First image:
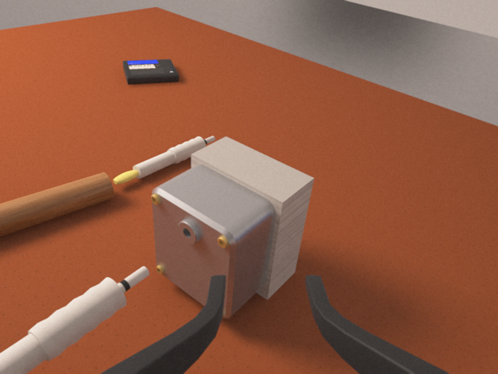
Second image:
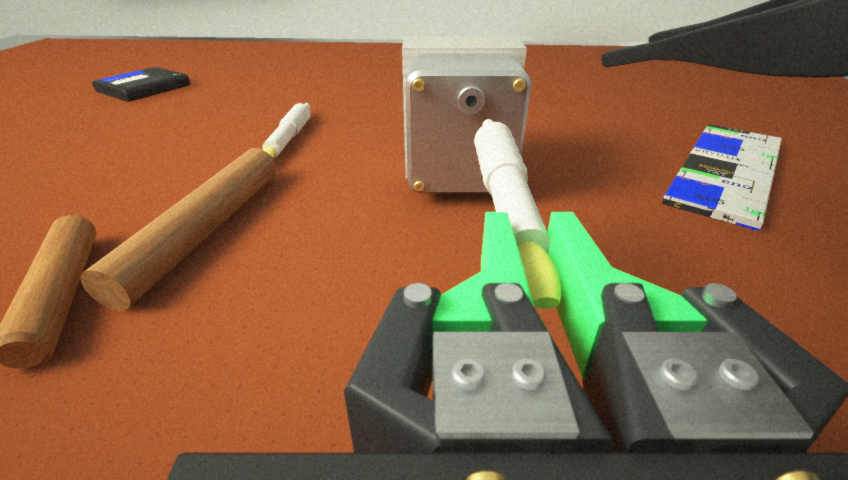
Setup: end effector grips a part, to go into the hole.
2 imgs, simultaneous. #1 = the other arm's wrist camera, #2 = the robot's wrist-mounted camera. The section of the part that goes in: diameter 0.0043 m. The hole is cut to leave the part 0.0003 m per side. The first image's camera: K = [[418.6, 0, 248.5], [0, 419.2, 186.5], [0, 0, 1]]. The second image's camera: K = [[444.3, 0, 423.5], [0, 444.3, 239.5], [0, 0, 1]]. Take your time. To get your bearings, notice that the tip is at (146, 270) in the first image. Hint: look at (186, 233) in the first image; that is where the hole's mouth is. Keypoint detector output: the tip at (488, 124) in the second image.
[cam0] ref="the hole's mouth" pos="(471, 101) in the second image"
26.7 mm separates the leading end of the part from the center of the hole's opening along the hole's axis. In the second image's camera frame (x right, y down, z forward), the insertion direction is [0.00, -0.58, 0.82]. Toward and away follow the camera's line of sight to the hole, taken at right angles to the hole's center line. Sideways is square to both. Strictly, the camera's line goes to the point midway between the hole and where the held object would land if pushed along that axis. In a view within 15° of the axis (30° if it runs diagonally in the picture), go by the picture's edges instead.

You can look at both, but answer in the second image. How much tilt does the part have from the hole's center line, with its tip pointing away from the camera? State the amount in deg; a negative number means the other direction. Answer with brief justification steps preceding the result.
If it were straight, the part would be seen about 22° from end-on
It's seen about 22° from end-on
Its tail end leans 22 - 22 = 0°
Final answer: 0
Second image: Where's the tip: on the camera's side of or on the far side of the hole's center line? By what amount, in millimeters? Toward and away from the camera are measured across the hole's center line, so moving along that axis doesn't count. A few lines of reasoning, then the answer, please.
The second image: tip at (488, 124), hole at (471, 101)
The first image: tip at (146, 270), hole at (186, 233)
Let g be the gap along the axis, d the offset away from the second image's camera, and s the offset to the right in the second image
s ≈ 3.7 mm
In the second image it looks 9.9 mm out along the axis: 0.32 g + 0.95 d - 0.03 s = 9.9
In the first image it looks 21.7 mm out along the axis: 0.86 g + 0.27 d - 0.44 s = 21.7
Solving: g = 26.6 mm, d = 1.6 mm
Final answer: Far side, 1.6 mm
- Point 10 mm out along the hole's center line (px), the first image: (170, 244)
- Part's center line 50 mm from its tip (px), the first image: (24, 356)
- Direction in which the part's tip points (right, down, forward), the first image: [0.62, -0.42, 0.66]
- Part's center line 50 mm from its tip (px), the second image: (509, 189)
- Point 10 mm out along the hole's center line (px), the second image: (473, 109)
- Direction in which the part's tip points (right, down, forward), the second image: [0.00, -0.58, 0.82]
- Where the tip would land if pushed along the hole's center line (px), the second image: (480, 101)
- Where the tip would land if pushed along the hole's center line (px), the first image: (193, 237)
